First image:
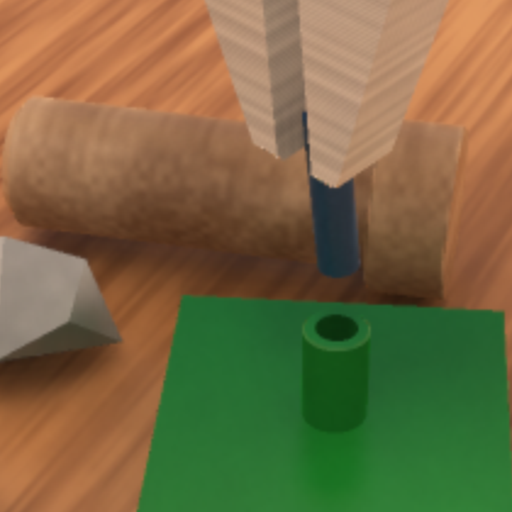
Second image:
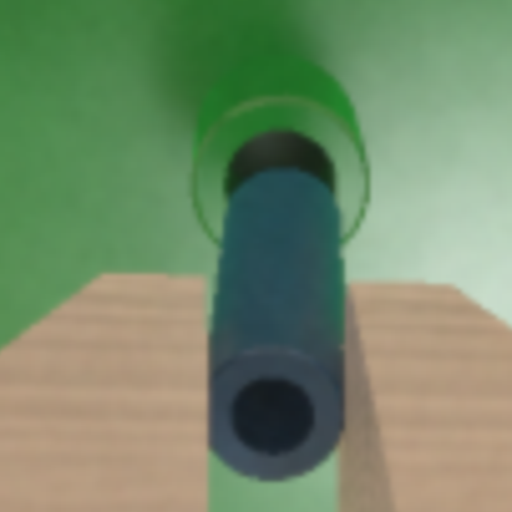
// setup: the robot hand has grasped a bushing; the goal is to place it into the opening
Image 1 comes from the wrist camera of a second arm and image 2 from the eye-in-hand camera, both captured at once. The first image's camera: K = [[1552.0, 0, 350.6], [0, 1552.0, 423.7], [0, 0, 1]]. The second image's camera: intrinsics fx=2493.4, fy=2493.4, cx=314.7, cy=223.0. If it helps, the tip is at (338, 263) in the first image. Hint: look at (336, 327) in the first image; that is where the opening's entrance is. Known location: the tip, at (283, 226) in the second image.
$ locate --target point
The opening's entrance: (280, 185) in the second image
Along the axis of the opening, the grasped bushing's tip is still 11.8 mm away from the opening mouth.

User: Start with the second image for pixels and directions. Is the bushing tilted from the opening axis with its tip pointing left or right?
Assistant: Right
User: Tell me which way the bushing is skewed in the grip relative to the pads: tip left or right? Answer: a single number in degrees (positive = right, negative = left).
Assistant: 2.8
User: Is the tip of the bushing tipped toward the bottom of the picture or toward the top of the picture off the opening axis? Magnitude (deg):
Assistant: Up, 6.3°
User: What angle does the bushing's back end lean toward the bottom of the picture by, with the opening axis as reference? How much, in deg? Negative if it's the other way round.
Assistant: 6.3
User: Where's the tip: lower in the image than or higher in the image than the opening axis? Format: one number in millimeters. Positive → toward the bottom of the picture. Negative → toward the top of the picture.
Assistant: -0.1
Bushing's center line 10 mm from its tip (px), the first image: (333, 209)
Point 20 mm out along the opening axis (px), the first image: (339, 217)
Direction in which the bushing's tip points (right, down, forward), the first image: [0.07, 0.71, 0.71]
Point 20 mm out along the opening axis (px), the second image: (285, 262)
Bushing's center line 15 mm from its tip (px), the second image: (277, 325)
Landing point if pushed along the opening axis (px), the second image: (280, 183)
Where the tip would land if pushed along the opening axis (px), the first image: (337, 327)
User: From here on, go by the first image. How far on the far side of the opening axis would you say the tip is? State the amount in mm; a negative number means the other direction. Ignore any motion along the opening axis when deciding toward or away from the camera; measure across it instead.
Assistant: 0.1
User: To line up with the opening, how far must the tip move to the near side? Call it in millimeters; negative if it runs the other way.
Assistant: 0.1
